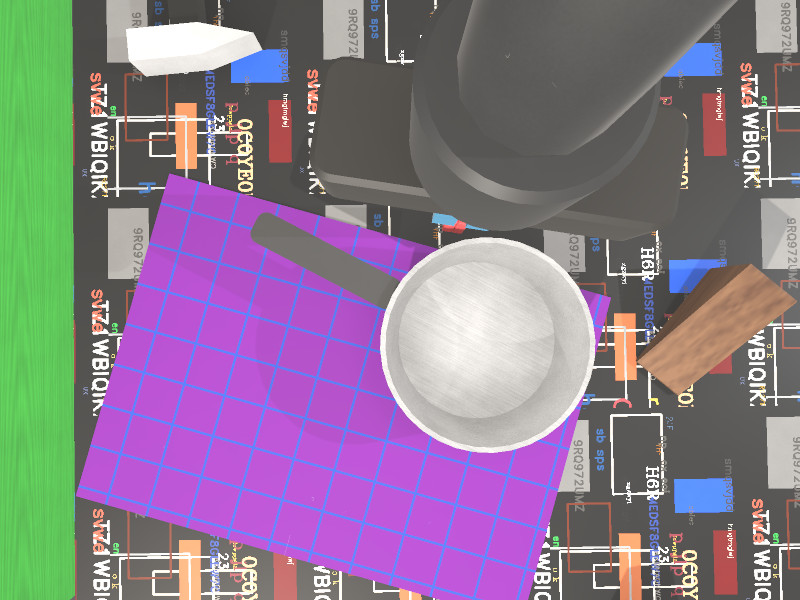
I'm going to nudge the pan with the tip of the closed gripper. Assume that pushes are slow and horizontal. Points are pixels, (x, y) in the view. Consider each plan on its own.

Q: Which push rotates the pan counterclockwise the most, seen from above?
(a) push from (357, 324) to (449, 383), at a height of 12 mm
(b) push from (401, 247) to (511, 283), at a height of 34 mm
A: (a)
